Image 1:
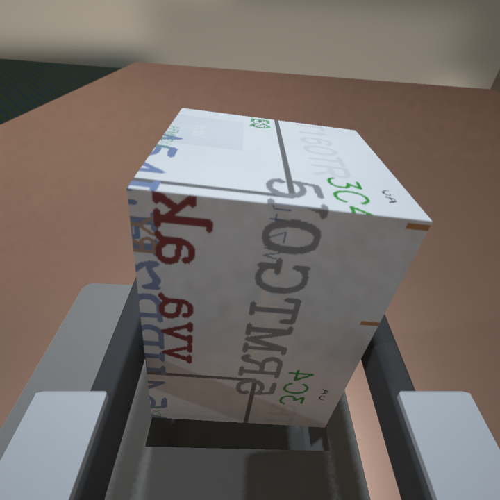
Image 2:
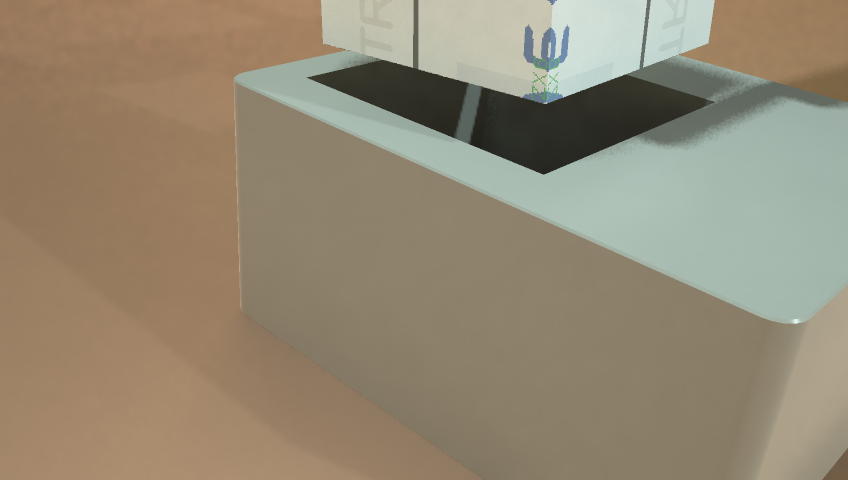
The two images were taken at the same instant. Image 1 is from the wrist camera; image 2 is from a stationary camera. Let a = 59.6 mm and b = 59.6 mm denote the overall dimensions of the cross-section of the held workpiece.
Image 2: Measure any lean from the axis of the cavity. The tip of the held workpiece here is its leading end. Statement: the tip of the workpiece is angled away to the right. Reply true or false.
true

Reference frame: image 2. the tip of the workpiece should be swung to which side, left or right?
left

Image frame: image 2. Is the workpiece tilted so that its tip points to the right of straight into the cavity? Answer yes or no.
yes
